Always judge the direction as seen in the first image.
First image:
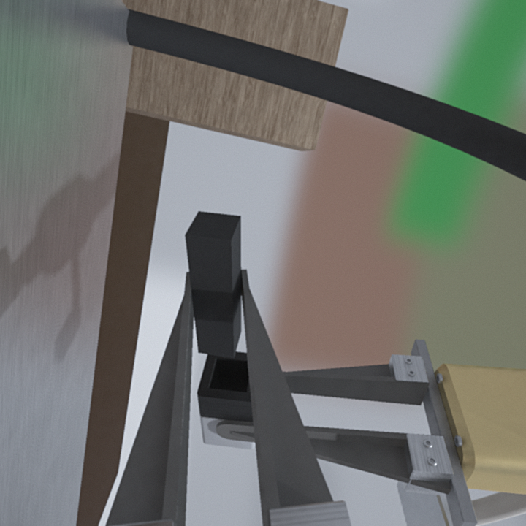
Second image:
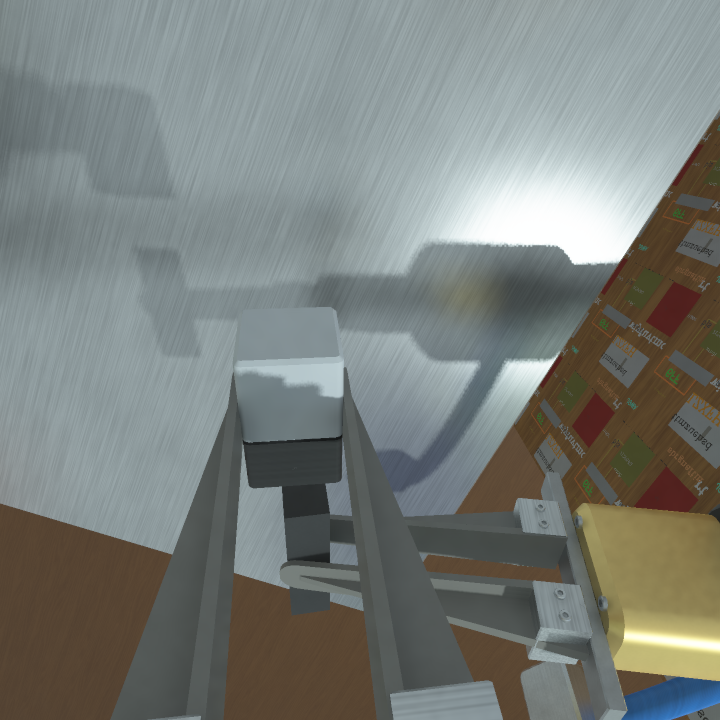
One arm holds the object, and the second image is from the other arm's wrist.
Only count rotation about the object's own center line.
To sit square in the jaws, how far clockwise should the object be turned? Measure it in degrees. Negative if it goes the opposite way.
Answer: -15

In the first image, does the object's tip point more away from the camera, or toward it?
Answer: away

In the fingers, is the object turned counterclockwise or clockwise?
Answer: clockwise
